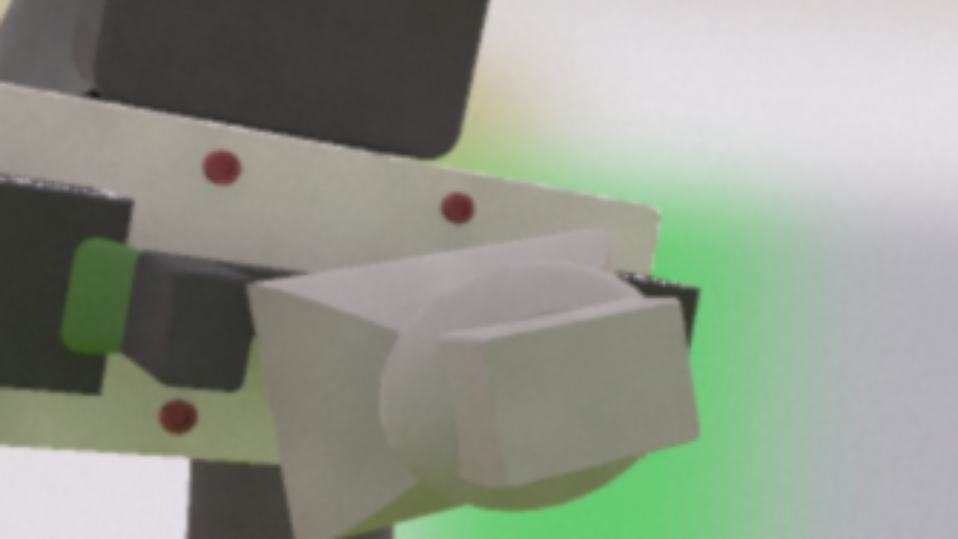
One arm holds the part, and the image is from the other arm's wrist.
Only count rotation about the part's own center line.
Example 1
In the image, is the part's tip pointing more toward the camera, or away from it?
toward

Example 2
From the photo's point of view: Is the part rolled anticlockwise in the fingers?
yes

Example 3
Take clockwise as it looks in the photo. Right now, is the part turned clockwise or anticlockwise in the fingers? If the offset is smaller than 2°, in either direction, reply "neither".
anticlockwise
